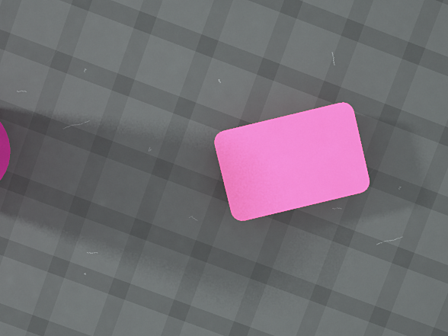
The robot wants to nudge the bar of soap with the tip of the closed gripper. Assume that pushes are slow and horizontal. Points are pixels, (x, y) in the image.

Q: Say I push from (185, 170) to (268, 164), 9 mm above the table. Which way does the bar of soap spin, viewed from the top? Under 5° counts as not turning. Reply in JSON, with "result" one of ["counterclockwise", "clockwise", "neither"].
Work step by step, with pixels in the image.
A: In the image, it goes mostly right.
The center of mass is at (290, 162).
The push's line passes through the center of mass.
Pushing right, through the center of mass, slides it with almost no turn.
Answer: {"result": "neither"}
